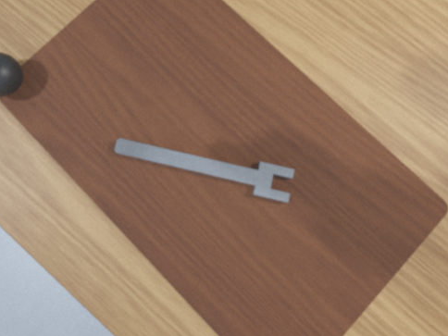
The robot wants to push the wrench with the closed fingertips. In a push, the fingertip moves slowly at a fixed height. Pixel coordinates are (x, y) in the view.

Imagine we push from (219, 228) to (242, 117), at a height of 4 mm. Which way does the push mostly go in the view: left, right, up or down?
up

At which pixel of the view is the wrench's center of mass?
(210, 167)

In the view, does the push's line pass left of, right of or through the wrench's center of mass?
Right of it

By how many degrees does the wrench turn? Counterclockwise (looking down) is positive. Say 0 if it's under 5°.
40
